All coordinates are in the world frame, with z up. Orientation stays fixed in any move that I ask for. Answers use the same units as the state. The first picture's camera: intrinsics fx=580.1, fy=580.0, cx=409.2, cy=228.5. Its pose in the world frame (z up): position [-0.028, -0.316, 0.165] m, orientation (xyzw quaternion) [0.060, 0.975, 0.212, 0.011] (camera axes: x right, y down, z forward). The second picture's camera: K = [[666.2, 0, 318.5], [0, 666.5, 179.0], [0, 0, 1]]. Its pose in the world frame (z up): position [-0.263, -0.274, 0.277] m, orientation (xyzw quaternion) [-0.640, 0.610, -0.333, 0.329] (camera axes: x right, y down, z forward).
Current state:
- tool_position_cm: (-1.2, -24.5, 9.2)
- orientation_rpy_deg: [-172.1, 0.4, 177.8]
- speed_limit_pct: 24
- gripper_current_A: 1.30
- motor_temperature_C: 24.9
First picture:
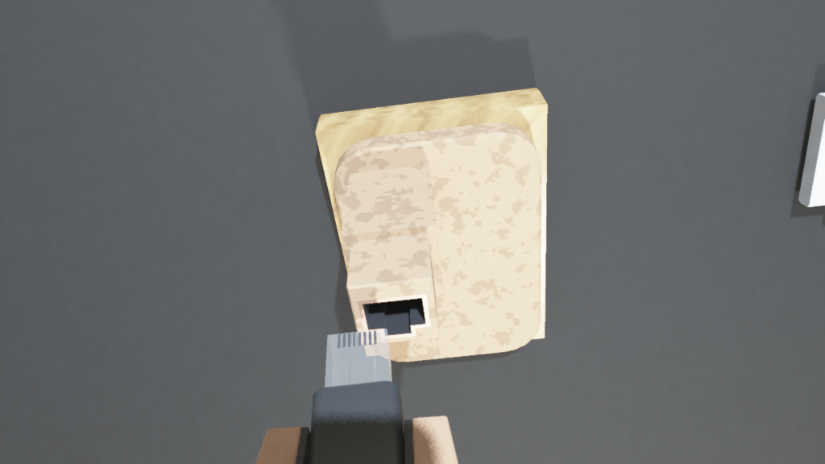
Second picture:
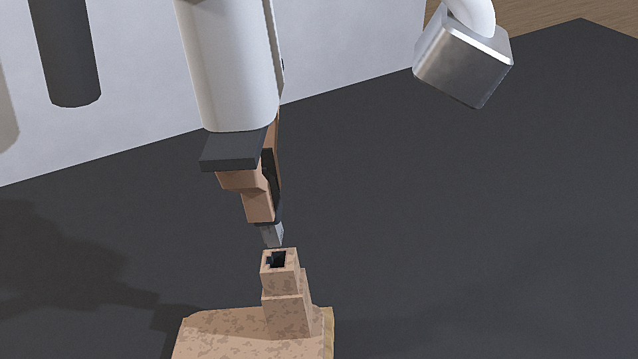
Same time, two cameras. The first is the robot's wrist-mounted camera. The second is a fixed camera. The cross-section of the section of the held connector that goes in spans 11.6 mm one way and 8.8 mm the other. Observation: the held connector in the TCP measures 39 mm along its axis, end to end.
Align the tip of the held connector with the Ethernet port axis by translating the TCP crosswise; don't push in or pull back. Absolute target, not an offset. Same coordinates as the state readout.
(-1.9, -24.5, 9.2)
